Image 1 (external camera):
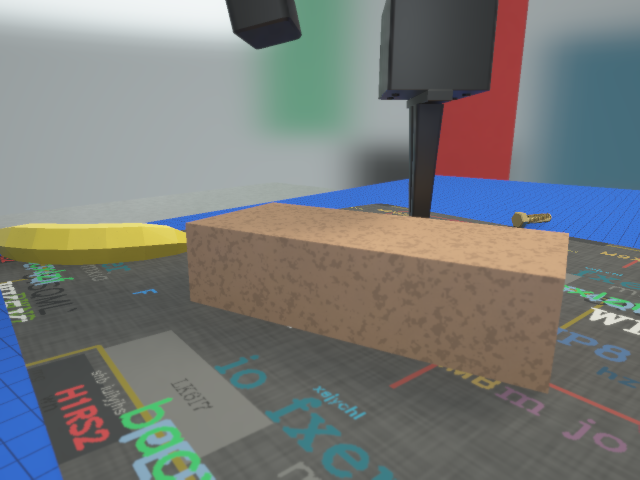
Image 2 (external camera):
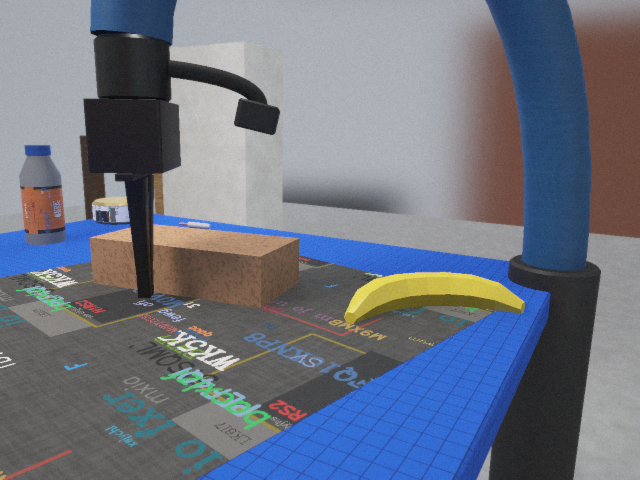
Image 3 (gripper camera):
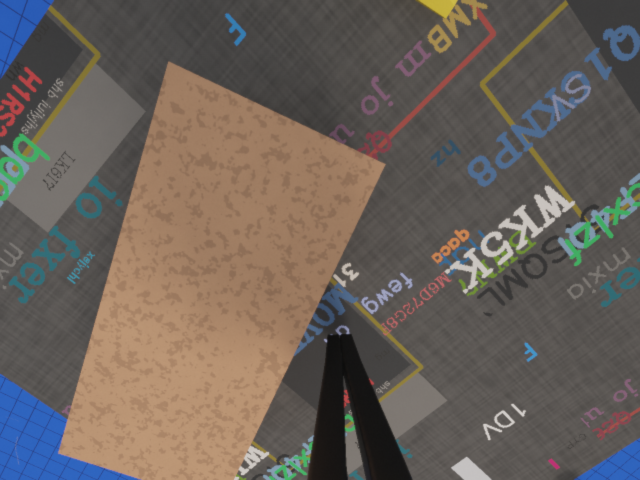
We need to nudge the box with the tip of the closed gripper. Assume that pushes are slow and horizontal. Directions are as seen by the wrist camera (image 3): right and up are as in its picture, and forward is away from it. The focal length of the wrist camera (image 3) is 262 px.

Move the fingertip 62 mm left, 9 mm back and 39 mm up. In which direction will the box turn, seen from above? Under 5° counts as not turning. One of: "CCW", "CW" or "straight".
CCW
